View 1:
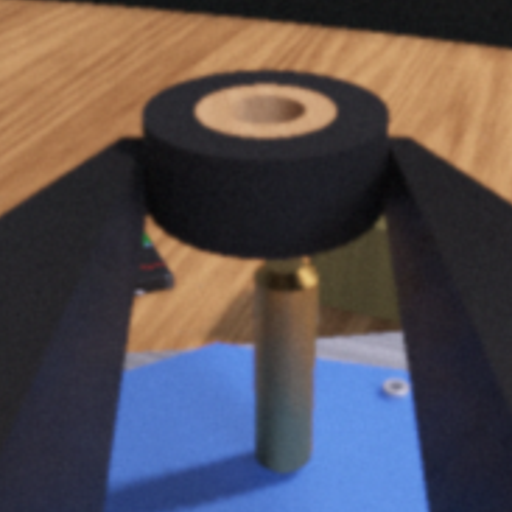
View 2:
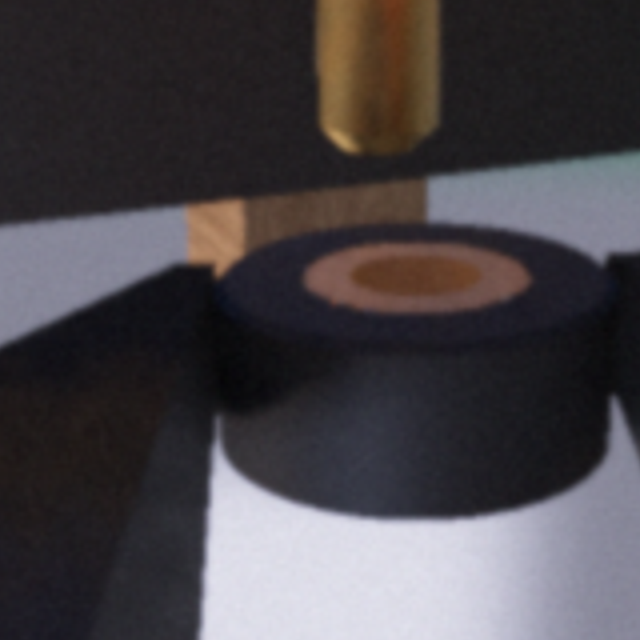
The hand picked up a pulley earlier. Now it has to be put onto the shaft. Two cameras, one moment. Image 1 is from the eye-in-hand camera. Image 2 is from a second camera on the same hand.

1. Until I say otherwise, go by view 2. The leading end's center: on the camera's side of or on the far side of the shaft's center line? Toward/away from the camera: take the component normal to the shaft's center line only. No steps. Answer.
camera's side
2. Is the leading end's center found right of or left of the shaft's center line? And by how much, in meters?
right, 0.0031 m
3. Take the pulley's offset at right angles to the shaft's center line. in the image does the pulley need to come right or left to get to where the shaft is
left
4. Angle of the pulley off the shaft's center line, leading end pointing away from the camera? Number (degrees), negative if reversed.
0
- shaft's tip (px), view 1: (285, 263)
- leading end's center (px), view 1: (265, 204)
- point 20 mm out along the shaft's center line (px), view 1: (286, 140)
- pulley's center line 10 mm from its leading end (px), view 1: (265, 140)
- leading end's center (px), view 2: (416, 274)
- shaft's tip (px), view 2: (378, 146)
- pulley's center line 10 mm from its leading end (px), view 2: (415, 384)
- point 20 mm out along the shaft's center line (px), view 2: (379, 370)
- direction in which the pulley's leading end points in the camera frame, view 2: [-0.02, -0.98, -0.21]
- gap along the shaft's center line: 0.0108 m
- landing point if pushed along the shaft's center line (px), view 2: (416, 150)
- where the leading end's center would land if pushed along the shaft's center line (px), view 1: (265, 269)
